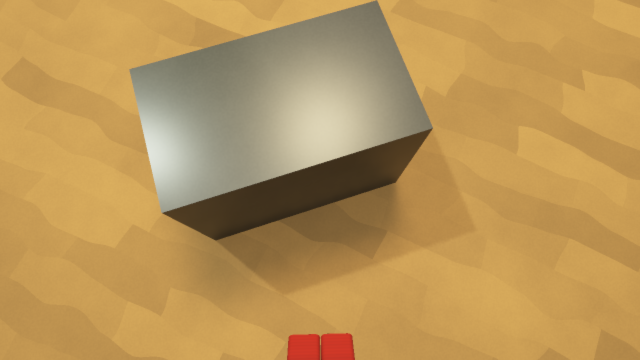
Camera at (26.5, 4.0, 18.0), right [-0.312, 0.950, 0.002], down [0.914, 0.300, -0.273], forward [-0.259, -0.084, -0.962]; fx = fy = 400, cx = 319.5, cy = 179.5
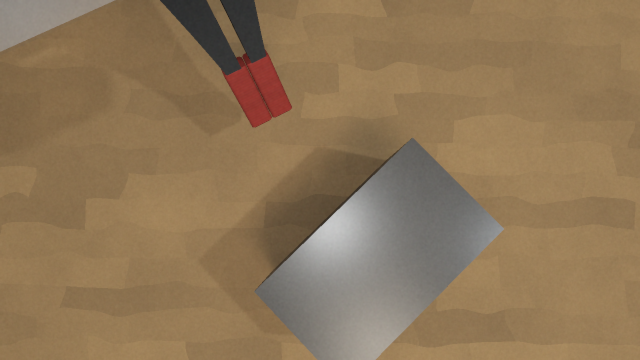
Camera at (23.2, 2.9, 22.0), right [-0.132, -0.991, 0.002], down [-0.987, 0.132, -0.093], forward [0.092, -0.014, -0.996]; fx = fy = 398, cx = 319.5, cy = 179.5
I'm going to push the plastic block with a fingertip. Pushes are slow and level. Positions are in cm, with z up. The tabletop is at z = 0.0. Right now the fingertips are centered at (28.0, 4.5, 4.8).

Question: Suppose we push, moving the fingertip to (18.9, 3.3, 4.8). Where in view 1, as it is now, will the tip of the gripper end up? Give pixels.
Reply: (366, 82)

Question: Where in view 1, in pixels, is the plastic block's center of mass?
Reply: (285, 135)

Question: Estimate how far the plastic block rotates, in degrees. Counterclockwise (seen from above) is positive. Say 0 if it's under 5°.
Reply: 36
